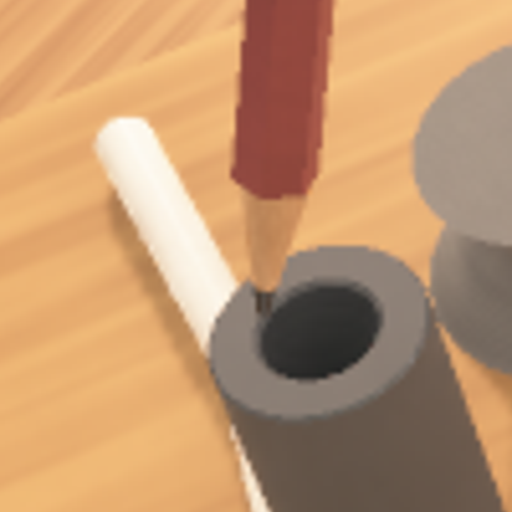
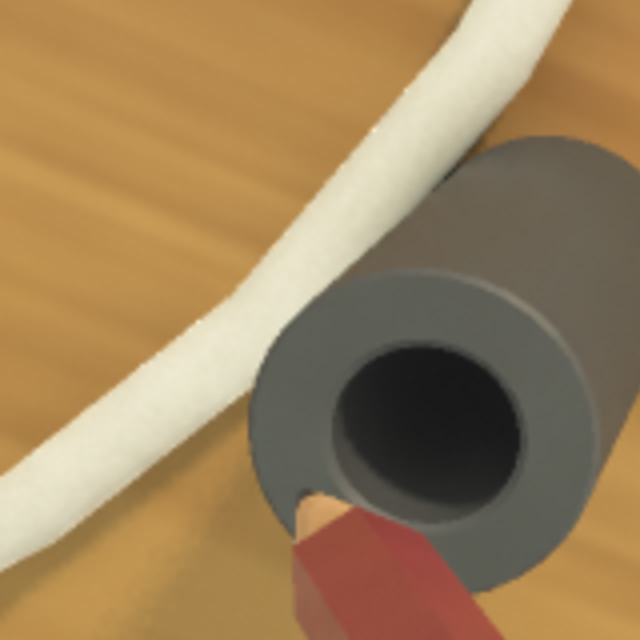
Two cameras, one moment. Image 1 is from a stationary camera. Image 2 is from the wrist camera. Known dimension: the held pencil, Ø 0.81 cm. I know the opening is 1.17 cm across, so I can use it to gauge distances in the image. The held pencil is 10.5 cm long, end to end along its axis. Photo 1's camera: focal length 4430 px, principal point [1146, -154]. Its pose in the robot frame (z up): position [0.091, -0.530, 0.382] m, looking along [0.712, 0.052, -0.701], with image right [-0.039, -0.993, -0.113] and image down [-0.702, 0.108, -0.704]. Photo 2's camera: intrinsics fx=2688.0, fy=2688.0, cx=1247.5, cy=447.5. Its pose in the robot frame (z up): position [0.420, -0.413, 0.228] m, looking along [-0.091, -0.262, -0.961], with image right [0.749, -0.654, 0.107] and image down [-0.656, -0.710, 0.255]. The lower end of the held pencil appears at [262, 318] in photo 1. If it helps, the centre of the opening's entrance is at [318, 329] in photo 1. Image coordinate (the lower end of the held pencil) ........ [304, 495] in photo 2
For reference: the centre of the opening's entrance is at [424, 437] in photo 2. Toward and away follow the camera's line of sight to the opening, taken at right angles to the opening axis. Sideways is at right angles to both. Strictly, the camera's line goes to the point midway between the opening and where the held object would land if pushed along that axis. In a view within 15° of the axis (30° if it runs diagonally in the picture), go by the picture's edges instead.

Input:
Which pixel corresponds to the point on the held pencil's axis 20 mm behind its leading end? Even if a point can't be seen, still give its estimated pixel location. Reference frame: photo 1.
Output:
[277, 141]

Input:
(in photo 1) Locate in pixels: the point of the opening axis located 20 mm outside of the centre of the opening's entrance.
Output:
[265, 194]

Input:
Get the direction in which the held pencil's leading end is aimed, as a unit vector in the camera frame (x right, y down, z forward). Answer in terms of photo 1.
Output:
[-0.16, 0.87, 0.47]

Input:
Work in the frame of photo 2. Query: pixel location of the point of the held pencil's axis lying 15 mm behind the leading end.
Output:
[355, 569]

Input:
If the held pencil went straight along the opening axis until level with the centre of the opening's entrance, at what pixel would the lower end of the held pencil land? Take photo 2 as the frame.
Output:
[335, 459]

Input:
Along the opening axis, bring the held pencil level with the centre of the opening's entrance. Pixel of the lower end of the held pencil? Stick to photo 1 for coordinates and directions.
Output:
[284, 373]

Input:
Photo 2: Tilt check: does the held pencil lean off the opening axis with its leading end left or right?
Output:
Left

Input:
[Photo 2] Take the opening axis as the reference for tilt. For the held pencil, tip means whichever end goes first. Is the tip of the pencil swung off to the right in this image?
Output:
No.

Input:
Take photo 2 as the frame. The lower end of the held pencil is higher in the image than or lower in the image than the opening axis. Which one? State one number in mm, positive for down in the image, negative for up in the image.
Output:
1.3

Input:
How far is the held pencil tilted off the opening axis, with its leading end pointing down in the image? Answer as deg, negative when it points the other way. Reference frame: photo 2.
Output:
-2

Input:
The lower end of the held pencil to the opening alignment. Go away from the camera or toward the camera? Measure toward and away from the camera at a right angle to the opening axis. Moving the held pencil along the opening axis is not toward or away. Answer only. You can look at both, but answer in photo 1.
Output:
Away

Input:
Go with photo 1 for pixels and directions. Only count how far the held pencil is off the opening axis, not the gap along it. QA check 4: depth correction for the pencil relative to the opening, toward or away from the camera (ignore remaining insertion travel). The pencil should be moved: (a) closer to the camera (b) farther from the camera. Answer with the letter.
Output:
b
